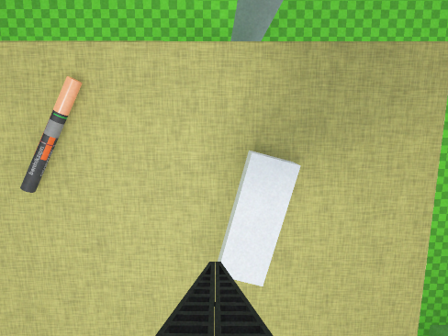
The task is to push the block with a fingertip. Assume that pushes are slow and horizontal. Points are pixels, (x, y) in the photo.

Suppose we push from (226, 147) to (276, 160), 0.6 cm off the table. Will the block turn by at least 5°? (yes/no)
yes
